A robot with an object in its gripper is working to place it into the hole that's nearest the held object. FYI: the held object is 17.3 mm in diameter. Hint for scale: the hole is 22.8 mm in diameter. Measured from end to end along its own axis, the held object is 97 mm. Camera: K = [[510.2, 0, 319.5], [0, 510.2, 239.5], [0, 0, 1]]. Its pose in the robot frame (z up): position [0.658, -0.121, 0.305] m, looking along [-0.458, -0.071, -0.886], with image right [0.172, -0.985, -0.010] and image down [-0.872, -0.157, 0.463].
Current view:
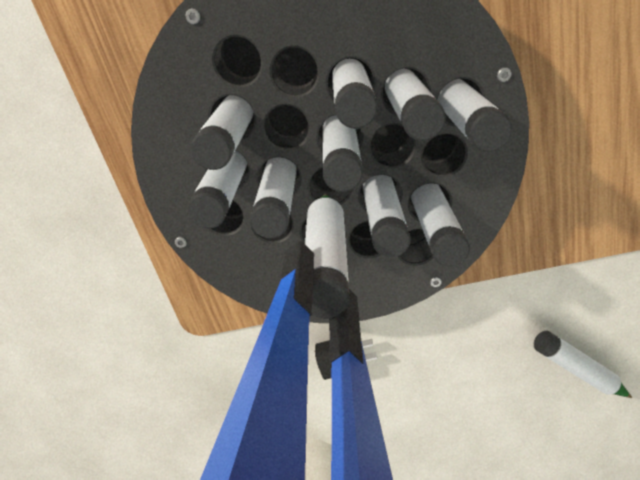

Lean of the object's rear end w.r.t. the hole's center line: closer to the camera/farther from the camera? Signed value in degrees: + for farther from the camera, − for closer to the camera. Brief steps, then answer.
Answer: If it were straight, the object would be seen about 23° from end-on
It's seen about 22° from end-on
Its rear end leans 23 - 22 = 1° closer to the camera, so its leading end points farther from the camera
So: -1

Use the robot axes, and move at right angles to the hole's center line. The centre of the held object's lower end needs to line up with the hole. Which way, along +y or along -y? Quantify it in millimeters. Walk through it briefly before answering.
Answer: Move right ≈ 2.5 mm, along [0.19, -0.98, 0.00]
Move farther from the camera ≈ 0.8 mm, along [-0.98, -0.19, 0.00]
y: 2.5 × -0.98 + 0.8 × -0.19 = -2.6 mm
So: -y, 2.6 mm

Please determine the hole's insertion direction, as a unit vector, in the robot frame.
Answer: [0.00, 0.00, -1.00]

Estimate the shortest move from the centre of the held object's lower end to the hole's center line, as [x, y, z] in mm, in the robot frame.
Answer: [-0.3, -2.6, 0.0]

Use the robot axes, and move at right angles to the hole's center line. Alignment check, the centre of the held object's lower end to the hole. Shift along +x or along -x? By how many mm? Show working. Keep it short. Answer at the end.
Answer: Move right ≈ 2.5 mm, along [0.19, -0.98, 0.00]
Move farther from the camera ≈ 0.8 mm, along [-0.98, -0.19, 0.00]
x: 2.5 × 0.19 + 0.8 × -0.98 = -0.3 mm
So: -x, 0.3 mm

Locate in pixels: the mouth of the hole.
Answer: [330, 186]

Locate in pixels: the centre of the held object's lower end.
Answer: [325, 195]

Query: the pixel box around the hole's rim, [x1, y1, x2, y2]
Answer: [309, 167, 350, 205]

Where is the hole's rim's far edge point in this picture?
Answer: [330, 205]

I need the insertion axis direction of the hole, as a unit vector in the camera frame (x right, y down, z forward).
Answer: [0.01, -0.46, 0.89]

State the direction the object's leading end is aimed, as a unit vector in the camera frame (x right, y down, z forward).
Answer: [0.01, -0.46, 0.89]

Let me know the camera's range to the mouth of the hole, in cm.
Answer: 28.0 cm

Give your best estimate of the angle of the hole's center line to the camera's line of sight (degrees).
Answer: 22°

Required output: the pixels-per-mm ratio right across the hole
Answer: 1.8

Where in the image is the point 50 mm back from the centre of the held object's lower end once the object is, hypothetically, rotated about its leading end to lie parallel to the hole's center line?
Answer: [325, 240]
